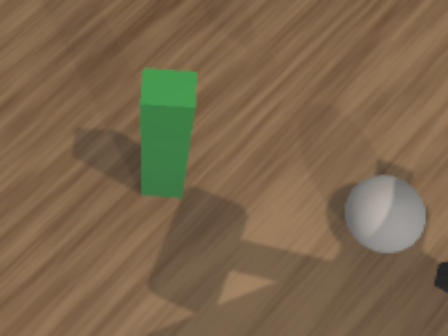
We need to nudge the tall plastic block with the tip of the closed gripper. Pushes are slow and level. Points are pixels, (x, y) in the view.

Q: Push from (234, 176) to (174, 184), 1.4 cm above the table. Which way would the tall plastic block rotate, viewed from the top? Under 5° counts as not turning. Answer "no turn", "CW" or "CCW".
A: CW

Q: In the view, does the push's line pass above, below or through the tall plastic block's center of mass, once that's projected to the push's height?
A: Below it

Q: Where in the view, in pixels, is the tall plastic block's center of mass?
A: (165, 142)

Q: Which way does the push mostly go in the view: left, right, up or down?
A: left
